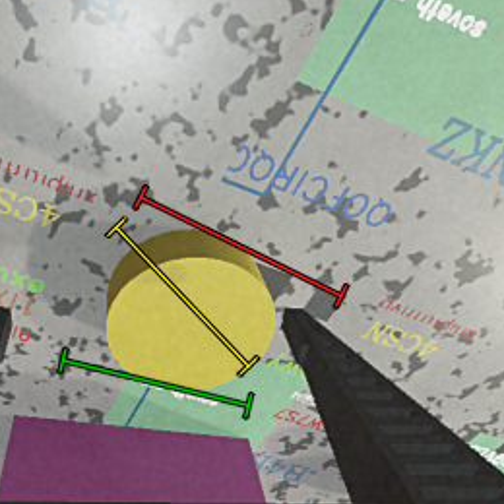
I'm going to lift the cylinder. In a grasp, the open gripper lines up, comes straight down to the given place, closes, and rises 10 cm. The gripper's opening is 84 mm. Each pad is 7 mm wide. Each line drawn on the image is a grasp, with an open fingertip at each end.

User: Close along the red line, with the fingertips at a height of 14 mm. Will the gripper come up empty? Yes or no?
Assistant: Yes
